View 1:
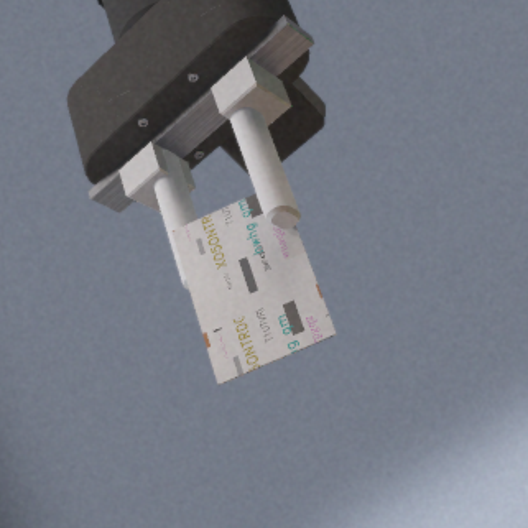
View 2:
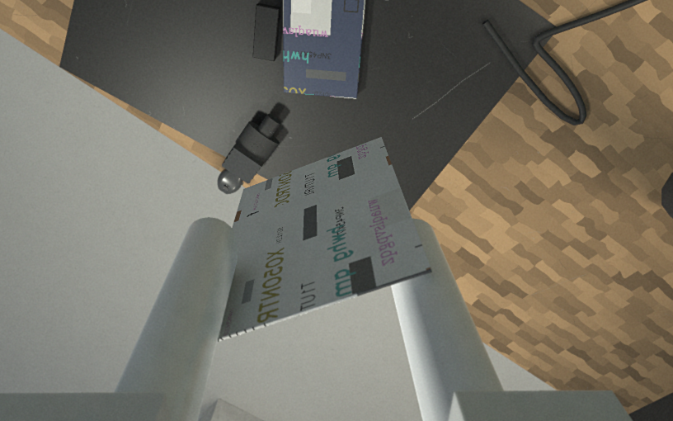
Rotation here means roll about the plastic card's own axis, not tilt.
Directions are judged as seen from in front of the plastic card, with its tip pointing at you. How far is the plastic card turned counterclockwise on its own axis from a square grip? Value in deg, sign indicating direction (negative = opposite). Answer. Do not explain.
-22
